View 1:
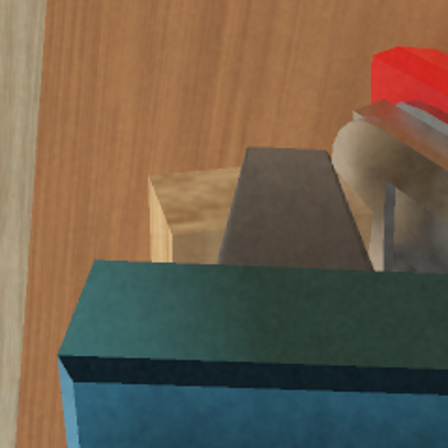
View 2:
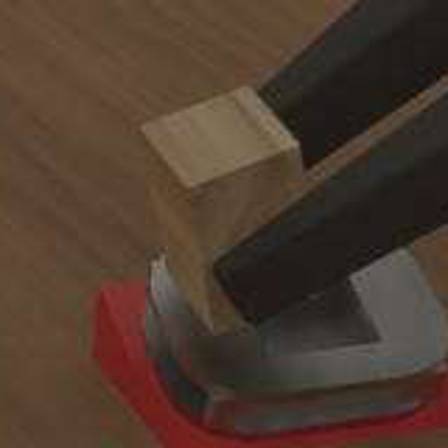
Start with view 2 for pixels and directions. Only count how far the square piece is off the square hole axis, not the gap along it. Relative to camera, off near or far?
Near

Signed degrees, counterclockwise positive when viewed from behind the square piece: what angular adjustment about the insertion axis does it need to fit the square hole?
-5

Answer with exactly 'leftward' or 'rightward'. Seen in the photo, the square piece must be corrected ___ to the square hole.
rightward

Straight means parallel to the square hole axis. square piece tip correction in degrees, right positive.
-18
